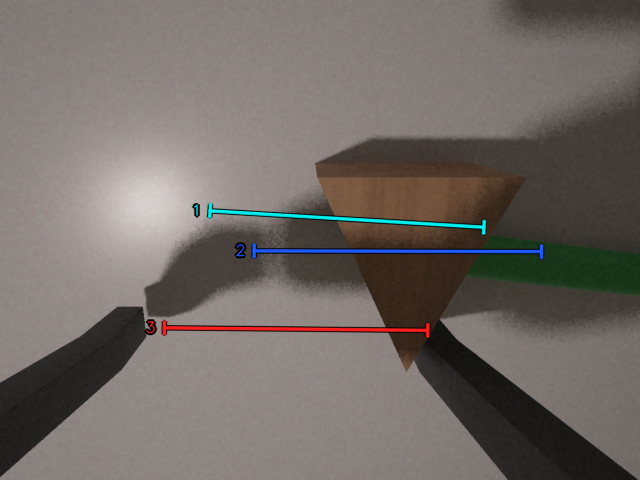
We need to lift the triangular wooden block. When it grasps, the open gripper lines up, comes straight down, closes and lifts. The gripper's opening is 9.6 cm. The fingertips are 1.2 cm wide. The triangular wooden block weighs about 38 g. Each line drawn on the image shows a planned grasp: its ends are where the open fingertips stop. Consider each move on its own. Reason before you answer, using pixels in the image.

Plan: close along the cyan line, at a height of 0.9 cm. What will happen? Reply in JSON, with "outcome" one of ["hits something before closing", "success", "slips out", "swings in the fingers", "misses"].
Open fingertips: [210, 210] and [483, 227]
Way in: a finger hits the marker at [487, 247].
Answer: {"outcome": "hits something before closing"}

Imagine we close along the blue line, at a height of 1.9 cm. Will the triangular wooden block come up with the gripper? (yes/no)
Open fingertips: [254, 250] and [541, 251]
Way in: clear.
The fingers overlap it by 1.7 cm from their tips.
Width at the pads: 3.6 cm
Once gripped, the pads press on it about 25° from head-on.
Weight: about 38 g
Center of mass: [401, 232], 0.6 cm horizontally from the middle of where it's gripped
The pads can hold that.
Answer: yes
